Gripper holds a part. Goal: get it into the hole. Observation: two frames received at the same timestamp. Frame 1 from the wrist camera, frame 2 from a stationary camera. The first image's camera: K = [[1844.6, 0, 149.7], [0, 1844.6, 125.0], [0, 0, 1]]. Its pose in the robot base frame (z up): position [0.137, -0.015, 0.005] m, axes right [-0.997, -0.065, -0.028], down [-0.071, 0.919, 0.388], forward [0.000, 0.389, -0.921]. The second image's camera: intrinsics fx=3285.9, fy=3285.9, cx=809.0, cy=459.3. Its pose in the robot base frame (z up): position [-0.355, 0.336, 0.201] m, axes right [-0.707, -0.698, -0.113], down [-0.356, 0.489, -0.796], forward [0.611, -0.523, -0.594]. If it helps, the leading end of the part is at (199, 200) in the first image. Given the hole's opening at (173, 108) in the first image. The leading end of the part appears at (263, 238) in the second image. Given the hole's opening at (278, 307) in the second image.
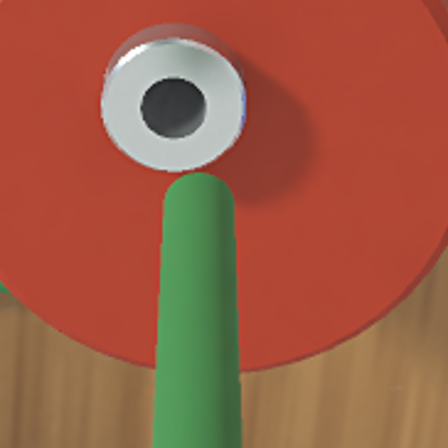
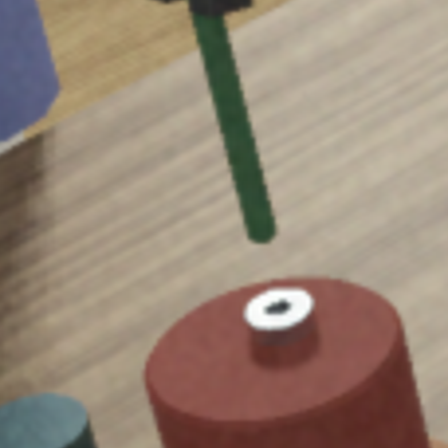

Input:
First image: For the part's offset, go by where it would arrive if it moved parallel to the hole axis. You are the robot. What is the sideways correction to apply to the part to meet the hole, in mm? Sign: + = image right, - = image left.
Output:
-2.5 mm
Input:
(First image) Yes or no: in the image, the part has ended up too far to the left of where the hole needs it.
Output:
No
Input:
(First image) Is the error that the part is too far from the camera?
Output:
Yes
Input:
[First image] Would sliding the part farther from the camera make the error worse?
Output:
Yes
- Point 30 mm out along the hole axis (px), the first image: (167, 252)
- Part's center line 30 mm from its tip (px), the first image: (197, 381)
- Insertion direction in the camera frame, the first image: [0.03, -0.39, 0.92]
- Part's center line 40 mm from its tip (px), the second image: (219, 62)
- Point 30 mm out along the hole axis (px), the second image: (246, 181)
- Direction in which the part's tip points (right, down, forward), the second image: [0.11, 0.80, 0.59]
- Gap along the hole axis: 18.0 mm
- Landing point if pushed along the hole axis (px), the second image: (282, 314)
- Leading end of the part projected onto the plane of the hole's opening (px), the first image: (199, 118)
